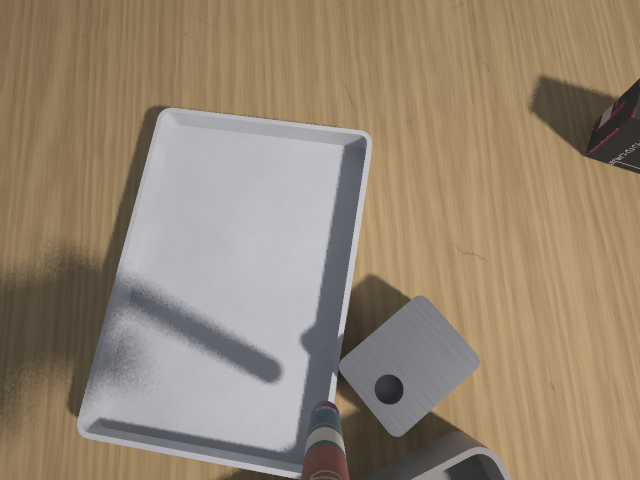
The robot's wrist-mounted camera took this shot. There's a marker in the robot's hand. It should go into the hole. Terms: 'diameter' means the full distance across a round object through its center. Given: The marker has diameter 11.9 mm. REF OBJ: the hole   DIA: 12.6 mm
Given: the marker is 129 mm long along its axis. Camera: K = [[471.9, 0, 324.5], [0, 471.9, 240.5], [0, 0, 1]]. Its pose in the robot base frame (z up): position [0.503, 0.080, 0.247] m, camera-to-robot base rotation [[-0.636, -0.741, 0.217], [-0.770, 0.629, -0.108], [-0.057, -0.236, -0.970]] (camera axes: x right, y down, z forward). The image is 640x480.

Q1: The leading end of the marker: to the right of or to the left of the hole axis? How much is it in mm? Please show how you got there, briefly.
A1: Leading end at (324, 415), hole at (389, 389)
Gap along the axis ≈ 9.5 mm
Pushed straight in, it lands at (326, 412)
Its miss has a component of 63.2 px to the left
Scale that way ≈ 2.32 px/mm
Offset = 63.2 / 2.32 = 27.2 mm
Answer: left, 27.2 mm
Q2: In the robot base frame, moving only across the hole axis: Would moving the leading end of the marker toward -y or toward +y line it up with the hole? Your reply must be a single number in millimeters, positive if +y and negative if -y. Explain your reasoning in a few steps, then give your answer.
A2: Move to the right ≈ 27.3 mm, along [-0.64, -0.77, 0.00]
Move toward the bottom of the picture ≈ -9.6 mm, along [-0.77, 0.64, 0.00]
y: 27.3 × -0.77 + -9.6 × 0.64 = -27.2 mm
Answer: -27.2
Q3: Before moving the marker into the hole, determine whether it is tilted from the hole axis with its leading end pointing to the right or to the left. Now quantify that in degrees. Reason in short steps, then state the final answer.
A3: Leading end at (324, 415)
50 mm back along its center line: (324, 447)
If it were straight, that would be at (315, 434)
The difference has a component of 9.2 px to the right
At about 3.23 px/mm, that's 9.2 / 3.23 = 2.8 mm
Its tail end leans asin(2.8 / 50) = 3° that way, so its leading end points to the left
Answer: left, 3°
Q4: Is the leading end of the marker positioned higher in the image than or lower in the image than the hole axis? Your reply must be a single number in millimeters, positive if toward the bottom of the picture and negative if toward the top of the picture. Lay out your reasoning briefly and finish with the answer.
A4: Leading end at (324, 415), hole at (389, 389)
Gap along the axis ≈ 9.5 mm
Pushed straight in, it lands at (326, 412)
Its miss has a component of 23.4 px toward the bottom of the picture
Scale that way ≈ 2.43 px/mm
Offset = 23.4 / 2.43 = 9.6 mm
Answer: 9.6
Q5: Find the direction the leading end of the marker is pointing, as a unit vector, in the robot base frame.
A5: [0.09, 0.00, -1.00]
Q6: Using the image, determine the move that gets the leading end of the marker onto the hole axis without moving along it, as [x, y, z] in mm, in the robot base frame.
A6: [-9.9, -27.2, 0.0]
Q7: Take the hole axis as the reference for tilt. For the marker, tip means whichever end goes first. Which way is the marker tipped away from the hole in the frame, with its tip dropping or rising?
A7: rising
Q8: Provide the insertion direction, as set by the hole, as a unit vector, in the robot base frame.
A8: [0.00, 0.00, -1.00]
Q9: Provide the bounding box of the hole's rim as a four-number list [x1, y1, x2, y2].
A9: [374, 374, 403, 404]
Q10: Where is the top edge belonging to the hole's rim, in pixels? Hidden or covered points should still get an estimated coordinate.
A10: (388, 374)
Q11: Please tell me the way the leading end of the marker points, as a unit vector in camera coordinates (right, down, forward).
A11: [0.00, 0.16, 0.99]
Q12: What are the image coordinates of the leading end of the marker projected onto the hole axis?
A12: (390, 391)
